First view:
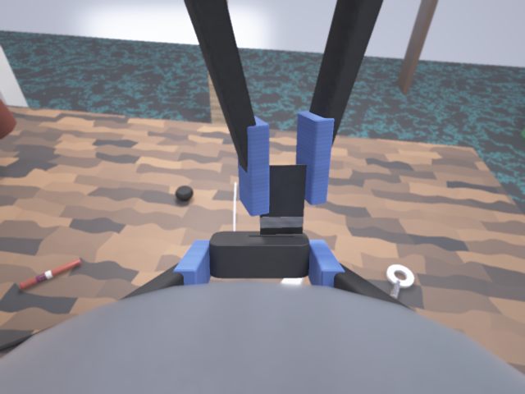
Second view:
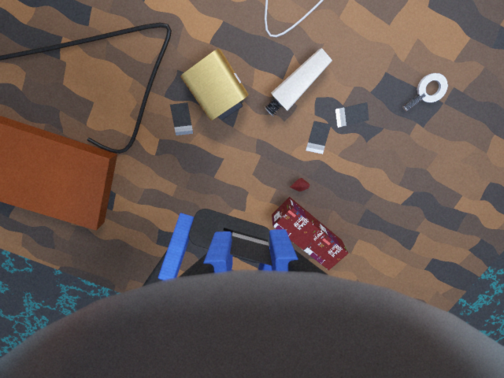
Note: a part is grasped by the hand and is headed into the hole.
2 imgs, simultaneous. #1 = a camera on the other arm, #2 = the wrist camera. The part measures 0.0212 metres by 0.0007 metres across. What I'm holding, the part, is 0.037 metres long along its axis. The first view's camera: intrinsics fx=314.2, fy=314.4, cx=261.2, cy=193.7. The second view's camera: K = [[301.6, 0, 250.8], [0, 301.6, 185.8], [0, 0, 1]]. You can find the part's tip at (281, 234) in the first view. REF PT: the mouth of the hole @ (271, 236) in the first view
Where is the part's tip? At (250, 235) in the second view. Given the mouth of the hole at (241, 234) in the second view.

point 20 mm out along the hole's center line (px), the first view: (271, 196)
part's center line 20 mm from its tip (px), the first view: (282, 198)
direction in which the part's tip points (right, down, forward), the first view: [0.01, 0.90, 0.44]
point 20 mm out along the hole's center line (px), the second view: (244, 236)
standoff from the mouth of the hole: 0.7 mm
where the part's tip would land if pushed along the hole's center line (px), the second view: (250, 235)
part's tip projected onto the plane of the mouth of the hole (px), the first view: (281, 235)
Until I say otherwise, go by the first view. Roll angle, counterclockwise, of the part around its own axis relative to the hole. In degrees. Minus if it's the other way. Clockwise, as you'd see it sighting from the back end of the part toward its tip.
2
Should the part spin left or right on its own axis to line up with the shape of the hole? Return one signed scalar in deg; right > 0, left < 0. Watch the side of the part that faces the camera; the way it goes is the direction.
-2
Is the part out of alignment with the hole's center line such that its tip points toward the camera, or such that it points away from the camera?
away
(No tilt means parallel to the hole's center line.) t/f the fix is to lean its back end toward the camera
false
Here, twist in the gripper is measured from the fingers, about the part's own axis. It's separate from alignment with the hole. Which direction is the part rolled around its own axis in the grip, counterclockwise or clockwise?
clockwise
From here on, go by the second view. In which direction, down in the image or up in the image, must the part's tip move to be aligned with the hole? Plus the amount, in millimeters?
0.6 mm up
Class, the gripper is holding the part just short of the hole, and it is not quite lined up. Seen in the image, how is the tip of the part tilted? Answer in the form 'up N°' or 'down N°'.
up 15°
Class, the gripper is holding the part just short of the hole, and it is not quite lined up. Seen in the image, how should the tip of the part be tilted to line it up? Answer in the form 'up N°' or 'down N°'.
down 15°
